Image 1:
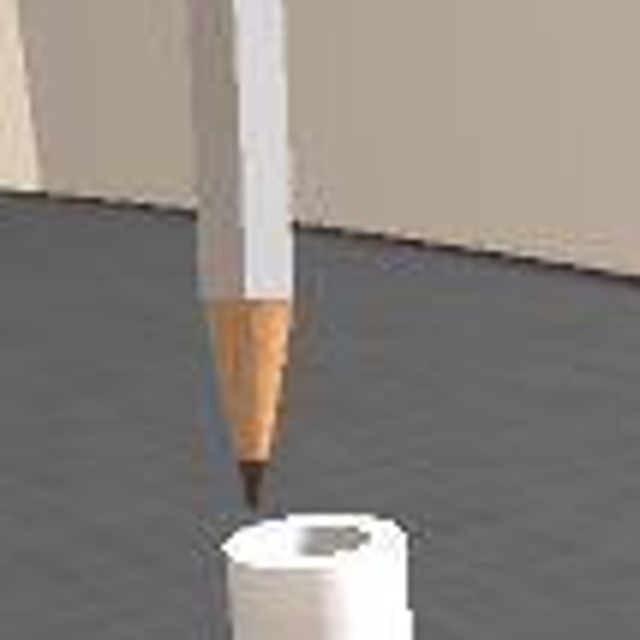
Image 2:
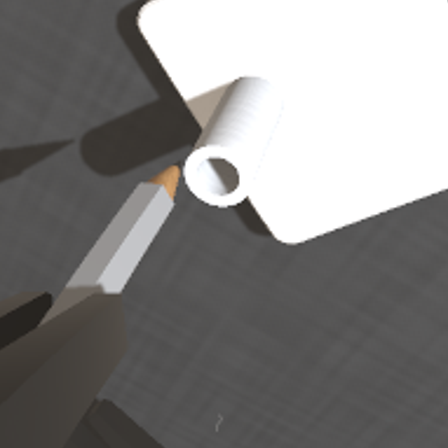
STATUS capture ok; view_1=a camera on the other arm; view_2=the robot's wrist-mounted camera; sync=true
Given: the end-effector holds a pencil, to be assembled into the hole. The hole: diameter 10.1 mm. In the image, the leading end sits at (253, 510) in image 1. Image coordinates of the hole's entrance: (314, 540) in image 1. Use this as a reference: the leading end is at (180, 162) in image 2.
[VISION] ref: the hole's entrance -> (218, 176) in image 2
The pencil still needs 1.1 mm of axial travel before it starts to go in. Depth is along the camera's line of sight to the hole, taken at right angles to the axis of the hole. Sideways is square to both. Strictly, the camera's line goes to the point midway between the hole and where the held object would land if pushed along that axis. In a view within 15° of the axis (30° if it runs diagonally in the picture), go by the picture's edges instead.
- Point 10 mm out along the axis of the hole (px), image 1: (305, 430)
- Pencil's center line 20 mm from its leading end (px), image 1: (247, 293)
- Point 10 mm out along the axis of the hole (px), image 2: (206, 201)
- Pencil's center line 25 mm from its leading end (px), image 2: (143, 214)
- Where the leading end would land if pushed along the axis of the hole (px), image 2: (181, 159)
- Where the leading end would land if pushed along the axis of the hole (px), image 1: (254, 521)
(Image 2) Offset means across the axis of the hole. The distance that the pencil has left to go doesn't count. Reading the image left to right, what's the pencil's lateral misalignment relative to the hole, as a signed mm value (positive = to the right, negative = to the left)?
-9.1 mm
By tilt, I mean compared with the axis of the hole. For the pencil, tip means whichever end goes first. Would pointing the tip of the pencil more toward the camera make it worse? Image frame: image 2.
No
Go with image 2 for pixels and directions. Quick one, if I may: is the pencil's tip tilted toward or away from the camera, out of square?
Away
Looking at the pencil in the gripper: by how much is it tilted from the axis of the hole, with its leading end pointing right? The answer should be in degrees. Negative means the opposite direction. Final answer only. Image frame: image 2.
3
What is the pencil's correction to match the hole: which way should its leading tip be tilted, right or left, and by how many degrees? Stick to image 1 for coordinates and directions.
Right, 4 degrees
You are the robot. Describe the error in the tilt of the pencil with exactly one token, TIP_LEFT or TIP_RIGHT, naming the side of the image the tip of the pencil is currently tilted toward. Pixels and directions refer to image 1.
TIP_LEFT
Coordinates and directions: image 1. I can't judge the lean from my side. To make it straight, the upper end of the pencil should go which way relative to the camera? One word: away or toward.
toward
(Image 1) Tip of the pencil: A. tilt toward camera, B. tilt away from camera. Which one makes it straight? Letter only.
B
